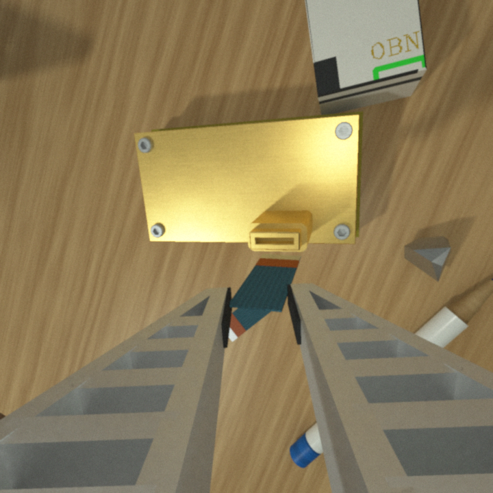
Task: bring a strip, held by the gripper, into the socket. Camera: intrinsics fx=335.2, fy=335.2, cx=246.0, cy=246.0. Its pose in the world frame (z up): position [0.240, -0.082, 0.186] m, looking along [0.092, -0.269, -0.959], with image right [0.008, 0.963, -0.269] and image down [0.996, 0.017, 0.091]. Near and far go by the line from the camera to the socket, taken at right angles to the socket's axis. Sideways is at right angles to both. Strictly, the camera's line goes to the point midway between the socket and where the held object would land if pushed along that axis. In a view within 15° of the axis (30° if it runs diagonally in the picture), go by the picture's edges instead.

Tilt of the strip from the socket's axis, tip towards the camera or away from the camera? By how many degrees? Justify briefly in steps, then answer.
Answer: If it were straight, the strip would be seen about 21° from end-on
It's seen about 21° from end-on
Its back end leans 21 - 21 = 0°
Final answer: 0°
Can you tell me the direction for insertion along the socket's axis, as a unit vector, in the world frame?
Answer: [-0.20, 0.00, -0.98]
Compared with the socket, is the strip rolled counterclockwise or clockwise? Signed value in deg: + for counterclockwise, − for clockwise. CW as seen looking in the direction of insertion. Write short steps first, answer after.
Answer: Across its tip, its midline runs from (262, 254) to (300, 256)
Matched to the socket, that would run from (262, 255) to (300, 256)
So it's rolled about 2° clockwise
Final answer: -2
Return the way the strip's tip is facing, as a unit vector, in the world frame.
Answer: [-0.20, 0.00, -0.98]
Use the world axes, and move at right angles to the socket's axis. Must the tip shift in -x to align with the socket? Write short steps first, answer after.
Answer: Move right ≈ -4.5 mm, along [0.51, 0.85, -0.10]
Move away from the camera ≈ 1.6 mm, along [0.84, -0.52, -0.17]
x: -4.5 × 0.51 + 1.6 × 0.84 = -1.0 mm
Final answer: Yes
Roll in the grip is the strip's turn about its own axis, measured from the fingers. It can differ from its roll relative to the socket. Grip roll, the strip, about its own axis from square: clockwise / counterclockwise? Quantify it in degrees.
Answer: Clockwise, 2°
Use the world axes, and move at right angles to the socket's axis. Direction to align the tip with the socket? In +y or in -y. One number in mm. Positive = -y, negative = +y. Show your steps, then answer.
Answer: Move right ≈ -4.5 mm, along [0.51, 0.85, -0.10]
Move away from the camera ≈ 1.6 mm, along [0.84, -0.52, -0.17]
y: -4.5 × 0.85 + 1.6 × -0.52 = -4.7 mm
Final answer: 4.7
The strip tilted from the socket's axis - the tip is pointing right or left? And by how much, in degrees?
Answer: 0°
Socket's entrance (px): (274, 241)
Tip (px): (281, 255)
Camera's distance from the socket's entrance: 11.6 cm
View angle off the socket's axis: 19°
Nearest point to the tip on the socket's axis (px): (266, 252)
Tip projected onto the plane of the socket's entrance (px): (287, 244)
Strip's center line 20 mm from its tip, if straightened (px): (268, 280)
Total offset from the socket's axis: 4.8 mm
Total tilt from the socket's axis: 0°
